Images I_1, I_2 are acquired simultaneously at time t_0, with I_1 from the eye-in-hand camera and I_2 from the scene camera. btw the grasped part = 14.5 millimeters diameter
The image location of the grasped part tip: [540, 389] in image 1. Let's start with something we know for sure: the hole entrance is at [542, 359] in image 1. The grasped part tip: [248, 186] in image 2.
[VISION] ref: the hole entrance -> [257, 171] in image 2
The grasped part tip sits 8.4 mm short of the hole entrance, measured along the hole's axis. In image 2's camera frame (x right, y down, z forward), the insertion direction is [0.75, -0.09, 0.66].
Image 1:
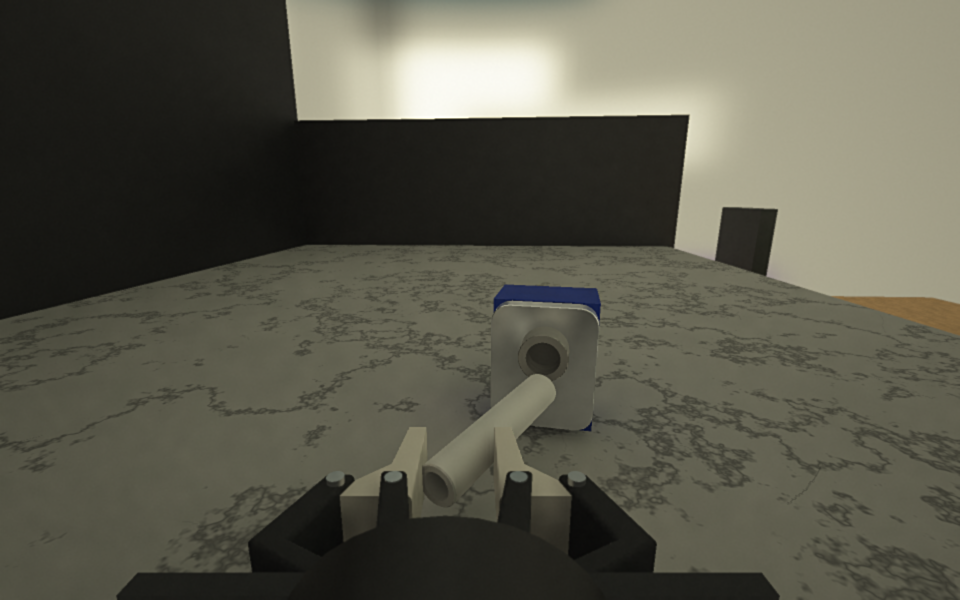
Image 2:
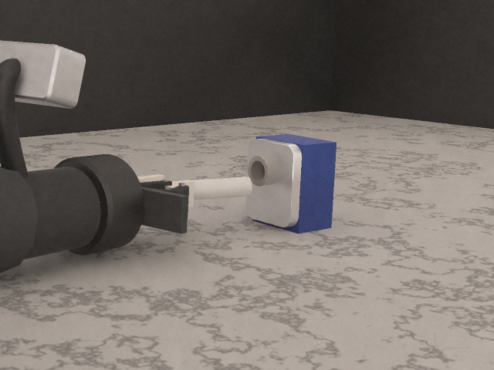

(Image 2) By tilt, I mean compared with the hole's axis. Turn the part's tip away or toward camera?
away

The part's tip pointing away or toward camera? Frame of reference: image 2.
toward

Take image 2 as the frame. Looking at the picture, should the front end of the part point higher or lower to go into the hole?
higher

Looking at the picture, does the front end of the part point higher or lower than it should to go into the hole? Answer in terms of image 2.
lower

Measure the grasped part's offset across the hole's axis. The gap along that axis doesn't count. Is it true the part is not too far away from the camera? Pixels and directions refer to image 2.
No

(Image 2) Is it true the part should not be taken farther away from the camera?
Yes

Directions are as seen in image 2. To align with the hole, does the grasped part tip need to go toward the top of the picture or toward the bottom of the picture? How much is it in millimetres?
up, 11 mm

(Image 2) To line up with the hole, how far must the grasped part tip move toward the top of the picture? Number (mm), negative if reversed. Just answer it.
11
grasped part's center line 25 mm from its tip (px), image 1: [512, 415]
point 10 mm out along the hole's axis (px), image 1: [541, 367]
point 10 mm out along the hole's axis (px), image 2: [247, 172]
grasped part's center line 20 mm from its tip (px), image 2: [222, 188]
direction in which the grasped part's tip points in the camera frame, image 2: [0.93, -0.06, 0.35]
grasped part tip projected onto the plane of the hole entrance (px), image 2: [256, 185]
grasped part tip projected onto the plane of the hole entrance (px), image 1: [541, 381]
